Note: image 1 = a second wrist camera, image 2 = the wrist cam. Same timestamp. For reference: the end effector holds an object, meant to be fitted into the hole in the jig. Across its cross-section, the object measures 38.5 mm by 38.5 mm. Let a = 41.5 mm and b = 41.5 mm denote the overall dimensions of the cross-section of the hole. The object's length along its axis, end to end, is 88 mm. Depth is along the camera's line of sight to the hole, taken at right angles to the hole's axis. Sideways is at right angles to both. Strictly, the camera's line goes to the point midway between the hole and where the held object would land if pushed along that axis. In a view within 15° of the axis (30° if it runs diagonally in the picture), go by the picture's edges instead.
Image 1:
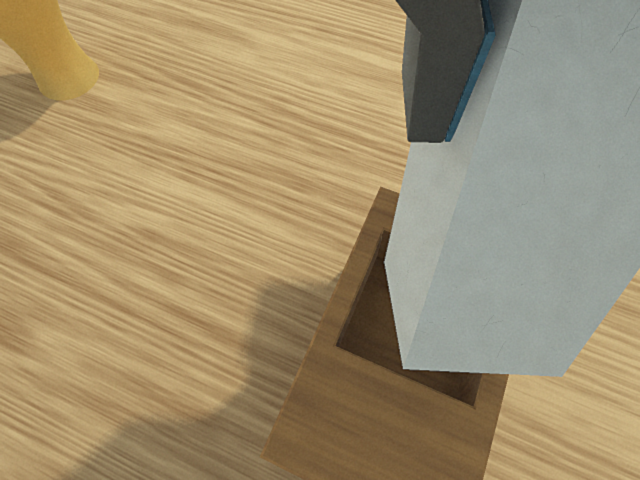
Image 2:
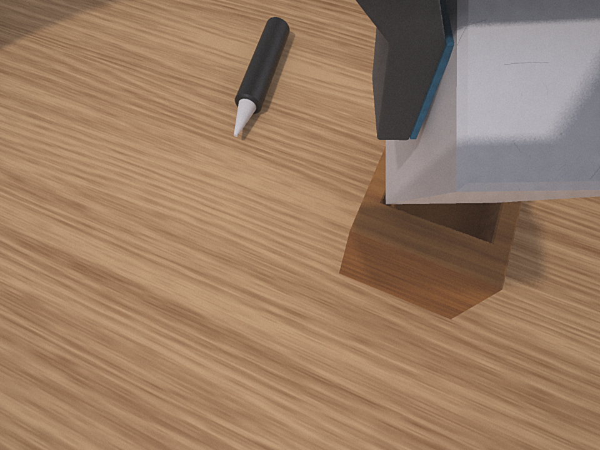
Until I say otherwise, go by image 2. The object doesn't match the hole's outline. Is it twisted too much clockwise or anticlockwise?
anticlockwise

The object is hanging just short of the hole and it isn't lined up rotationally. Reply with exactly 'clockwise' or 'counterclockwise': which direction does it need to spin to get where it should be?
clockwise

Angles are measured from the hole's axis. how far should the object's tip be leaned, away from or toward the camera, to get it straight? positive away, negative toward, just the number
-26°

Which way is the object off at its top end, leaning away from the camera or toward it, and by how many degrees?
Toward the camera, 26°

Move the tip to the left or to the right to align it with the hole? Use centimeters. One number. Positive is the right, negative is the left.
0.85
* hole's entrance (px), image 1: x=425, y=309
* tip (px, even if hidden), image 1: x=461, y=315
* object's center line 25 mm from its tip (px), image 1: x=490, y=244
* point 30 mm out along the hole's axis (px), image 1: x=451, y=275
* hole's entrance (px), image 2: x=449, y=177
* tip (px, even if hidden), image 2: x=438, y=151
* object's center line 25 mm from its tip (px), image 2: x=459, y=138
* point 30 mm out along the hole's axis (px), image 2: x=482, y=127
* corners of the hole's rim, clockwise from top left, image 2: x=413, y=122, x=513, y=154, x=492, y=242, x=381, y=202
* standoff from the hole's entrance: 1.09 cm
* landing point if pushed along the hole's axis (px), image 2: x=429, y=168
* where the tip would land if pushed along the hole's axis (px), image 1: x=450, y=325

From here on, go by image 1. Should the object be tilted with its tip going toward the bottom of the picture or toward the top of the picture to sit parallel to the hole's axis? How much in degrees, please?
27° up
